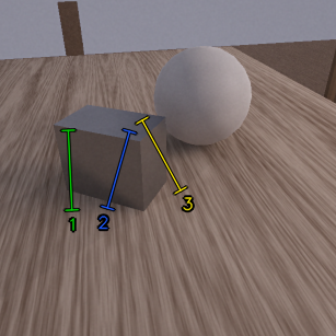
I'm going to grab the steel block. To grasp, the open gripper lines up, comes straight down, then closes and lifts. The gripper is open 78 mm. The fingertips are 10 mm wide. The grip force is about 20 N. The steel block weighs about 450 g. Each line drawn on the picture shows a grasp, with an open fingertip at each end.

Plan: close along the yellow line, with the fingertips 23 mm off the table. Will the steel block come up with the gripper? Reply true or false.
false
